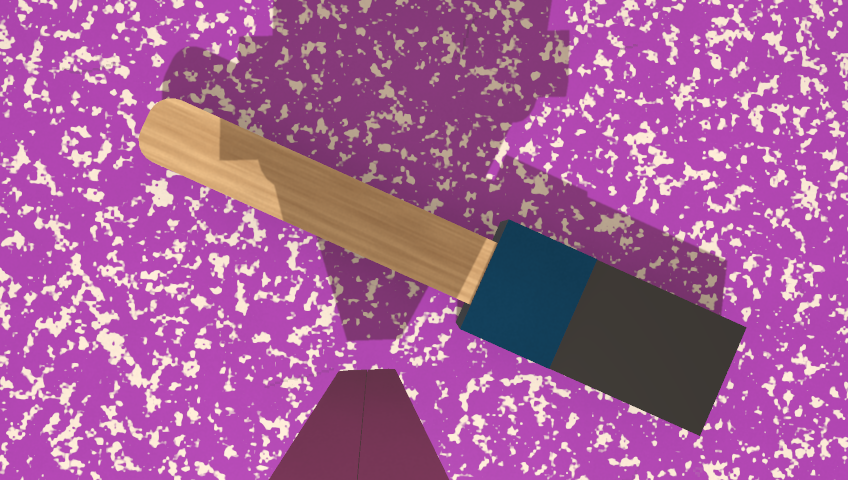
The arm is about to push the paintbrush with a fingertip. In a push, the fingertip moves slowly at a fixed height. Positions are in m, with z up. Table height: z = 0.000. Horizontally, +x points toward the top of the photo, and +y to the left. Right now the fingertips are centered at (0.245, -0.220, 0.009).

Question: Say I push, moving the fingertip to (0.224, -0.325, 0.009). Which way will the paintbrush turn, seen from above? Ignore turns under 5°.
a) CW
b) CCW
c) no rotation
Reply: c

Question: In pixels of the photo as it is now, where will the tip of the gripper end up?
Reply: (748, 450)
